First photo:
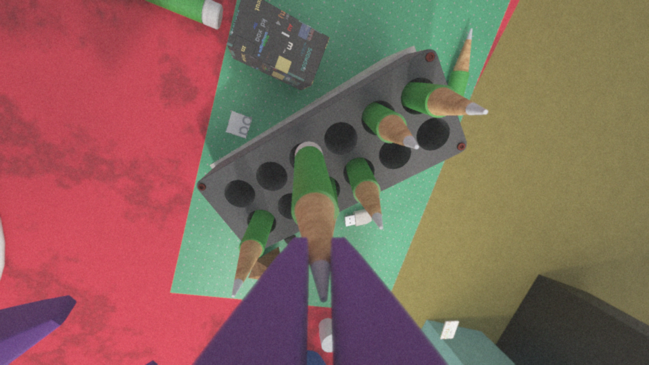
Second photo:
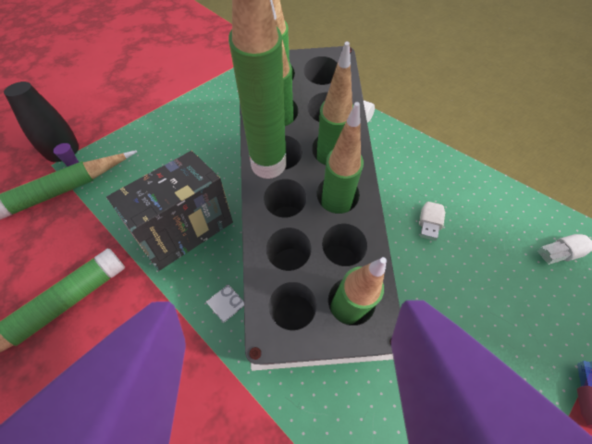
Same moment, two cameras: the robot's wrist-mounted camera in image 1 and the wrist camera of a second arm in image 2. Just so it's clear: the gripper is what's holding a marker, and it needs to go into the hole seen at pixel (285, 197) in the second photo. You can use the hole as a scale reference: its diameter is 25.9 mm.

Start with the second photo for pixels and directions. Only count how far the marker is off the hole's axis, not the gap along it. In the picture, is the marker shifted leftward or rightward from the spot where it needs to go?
It's shifted leftward.
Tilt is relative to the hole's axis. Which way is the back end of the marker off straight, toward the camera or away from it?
Away from the camera, by 3°.
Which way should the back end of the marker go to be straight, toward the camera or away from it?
Toward the camera, by 3°.
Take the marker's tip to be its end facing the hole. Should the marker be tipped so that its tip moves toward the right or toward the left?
Its tip should move toward the right.
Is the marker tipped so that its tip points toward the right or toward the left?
Its tip points toward the left.
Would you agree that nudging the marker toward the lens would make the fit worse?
No
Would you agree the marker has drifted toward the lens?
No
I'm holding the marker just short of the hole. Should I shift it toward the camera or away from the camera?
I should shift it toward the camera.
